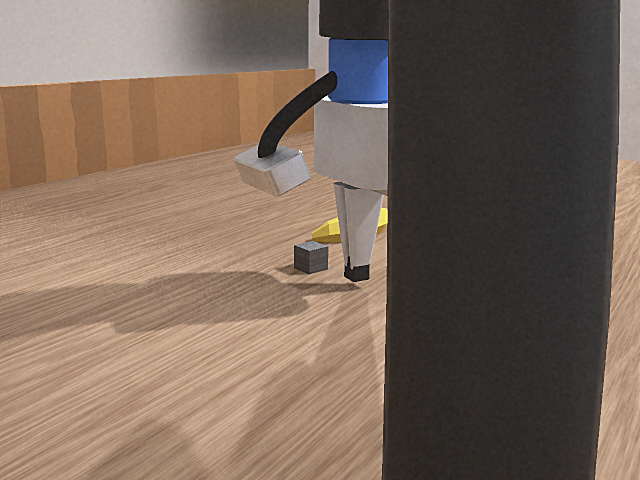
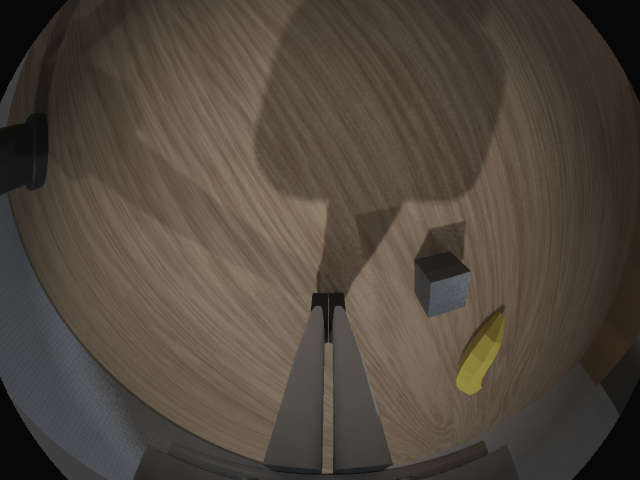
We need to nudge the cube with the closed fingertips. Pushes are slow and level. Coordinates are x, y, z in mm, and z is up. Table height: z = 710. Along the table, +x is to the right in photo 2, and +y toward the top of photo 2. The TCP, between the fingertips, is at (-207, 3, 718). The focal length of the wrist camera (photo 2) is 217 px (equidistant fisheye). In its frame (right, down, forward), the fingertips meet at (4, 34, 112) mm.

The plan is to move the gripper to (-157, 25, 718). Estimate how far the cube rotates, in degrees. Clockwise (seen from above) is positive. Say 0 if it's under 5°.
22
